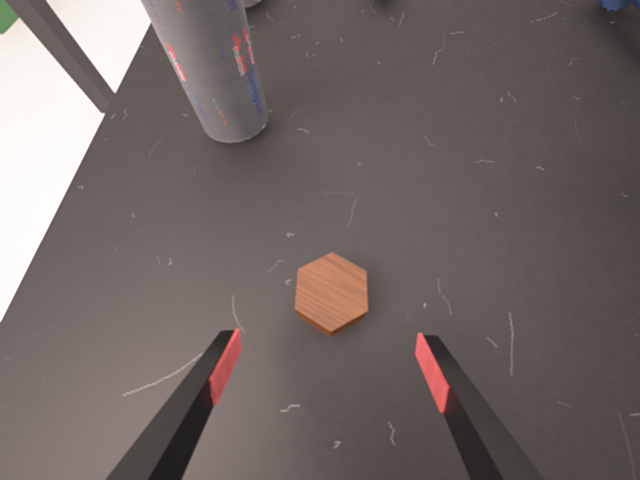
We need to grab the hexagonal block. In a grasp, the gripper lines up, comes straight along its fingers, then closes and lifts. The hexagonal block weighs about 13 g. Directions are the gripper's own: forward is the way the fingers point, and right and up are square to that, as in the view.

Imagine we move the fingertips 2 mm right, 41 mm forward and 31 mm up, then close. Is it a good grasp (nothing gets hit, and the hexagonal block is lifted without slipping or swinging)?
No.

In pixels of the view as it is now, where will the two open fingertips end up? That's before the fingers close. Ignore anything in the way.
(263, 239) and (402, 240)

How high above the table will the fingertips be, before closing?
27 mm
